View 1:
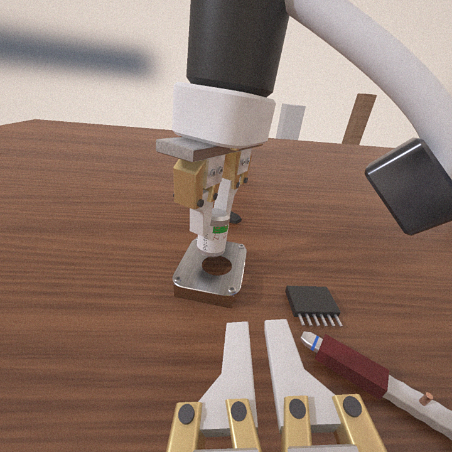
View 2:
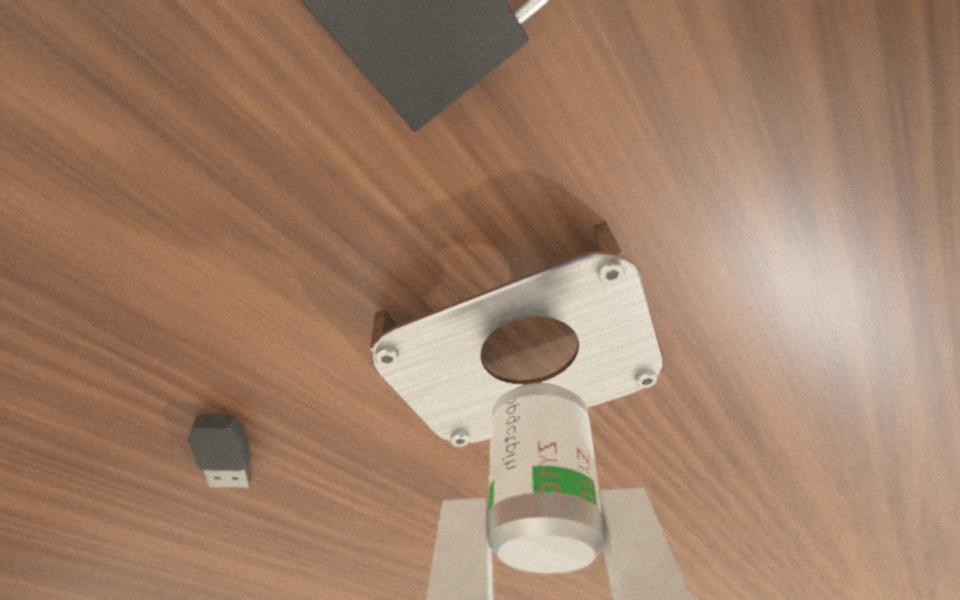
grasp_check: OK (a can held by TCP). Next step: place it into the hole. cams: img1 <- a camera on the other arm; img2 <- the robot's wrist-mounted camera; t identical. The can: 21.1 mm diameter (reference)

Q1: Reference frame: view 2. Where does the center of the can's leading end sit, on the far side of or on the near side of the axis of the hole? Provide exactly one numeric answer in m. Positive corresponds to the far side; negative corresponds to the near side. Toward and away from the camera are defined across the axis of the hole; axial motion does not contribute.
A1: 0.0063
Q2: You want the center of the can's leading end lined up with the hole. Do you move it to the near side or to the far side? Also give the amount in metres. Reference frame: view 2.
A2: 0.0063 m to the near side
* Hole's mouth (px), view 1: [216, 264]
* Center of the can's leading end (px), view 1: [210, 251]
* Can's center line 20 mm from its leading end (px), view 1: [213, 227]
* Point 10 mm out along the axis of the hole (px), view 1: [217, 254]
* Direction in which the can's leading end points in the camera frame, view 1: [-0.14, 0.91, 0.40]
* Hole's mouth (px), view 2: [529, 352]
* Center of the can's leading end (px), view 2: [539, 406]
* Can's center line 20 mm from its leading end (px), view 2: [543, 492]
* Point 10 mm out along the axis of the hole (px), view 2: [537, 386]
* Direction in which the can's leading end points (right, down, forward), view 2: [0.05, -0.67, 0.74]
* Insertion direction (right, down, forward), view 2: [-0.08, -0.65, 0.75]
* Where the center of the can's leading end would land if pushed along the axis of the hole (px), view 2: [531, 370]
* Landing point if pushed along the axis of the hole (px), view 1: [209, 262]
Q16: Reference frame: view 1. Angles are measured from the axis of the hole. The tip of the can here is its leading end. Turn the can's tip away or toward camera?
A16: away
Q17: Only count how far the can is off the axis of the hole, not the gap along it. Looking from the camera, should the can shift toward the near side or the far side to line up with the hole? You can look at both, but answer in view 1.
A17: Near side
